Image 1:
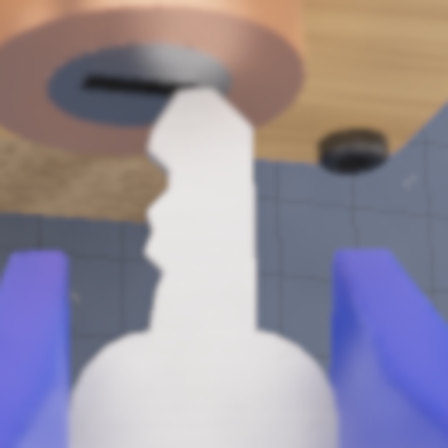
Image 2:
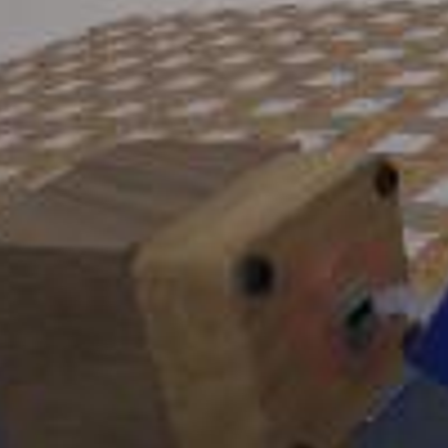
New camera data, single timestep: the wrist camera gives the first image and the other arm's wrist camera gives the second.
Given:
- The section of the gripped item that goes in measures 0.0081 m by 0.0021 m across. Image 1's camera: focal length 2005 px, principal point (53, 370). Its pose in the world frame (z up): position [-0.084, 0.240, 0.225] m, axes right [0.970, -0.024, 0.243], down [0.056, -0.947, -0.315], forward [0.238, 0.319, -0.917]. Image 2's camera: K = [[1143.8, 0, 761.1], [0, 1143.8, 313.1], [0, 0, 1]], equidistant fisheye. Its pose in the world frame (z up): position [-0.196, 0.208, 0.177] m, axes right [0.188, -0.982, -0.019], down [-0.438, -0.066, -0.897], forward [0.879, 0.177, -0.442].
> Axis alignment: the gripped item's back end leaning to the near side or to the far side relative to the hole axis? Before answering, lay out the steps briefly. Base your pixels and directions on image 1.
Leading end at (195, 94)
20 mm back along its center line: (200, 352)
If it were straight, that would be at (208, 342)
The difference has a component of 12.2 px to the far side
At about 4.45 px/mm, that's 12.2 / 4.45 = 2.7 mm
Its back end leans asin(2.7 / 20) = 8° that way, so its leading end points to the near side
Final answer: Far side

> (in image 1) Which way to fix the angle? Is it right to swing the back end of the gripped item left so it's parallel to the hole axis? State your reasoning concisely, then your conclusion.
Leading end at (195, 94)
20 mm back along its center line: (200, 352)
If it were straight, that would be at (208, 342)
The difference has a component of 8.1 px left
At about 13.63 px/mm, that's 8.1 / 13.63 = 0.6 mm
Its back end leans asin(0.6 / 20) = 2° that way, so its leading end points right
Final answer: No

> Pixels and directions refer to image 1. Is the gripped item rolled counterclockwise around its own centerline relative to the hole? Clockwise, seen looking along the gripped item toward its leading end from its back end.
Yes

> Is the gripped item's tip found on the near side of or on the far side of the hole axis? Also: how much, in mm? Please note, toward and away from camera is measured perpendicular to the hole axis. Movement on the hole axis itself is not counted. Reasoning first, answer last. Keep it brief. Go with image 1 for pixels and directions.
Image 1: leading end at (195, 94), hole at (138, 86)
Image 2: leading end at (373, 301), hole at (360, 312)
Let g be the gap along the axis, d the offset away from image 1's camera, and s the offset to the right in image 1
s ≈ 4.3 mm
In image 1 it looks 0.9 mm out along the axis: 0.89 g + 0.45 d - 0.01 s = 0.9
In image 2 it looks -2.2 mm across the axis (down is positive): 0.69 d - 0.73 s = -2.2
Solving: g = 0.4 mm, d = 1.4 mm
Final answer: 1.4 mm to the far side
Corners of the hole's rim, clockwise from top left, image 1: (87, 72), (199, 83), (188, 99), (78, 89)
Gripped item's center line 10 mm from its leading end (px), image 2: (424, 311)
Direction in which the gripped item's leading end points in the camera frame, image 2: [-0.98, -0.18, 0.10]
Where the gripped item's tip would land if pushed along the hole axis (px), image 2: (372, 301)
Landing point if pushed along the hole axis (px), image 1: (195, 90)

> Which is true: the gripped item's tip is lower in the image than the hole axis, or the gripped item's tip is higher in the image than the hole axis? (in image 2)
Higher
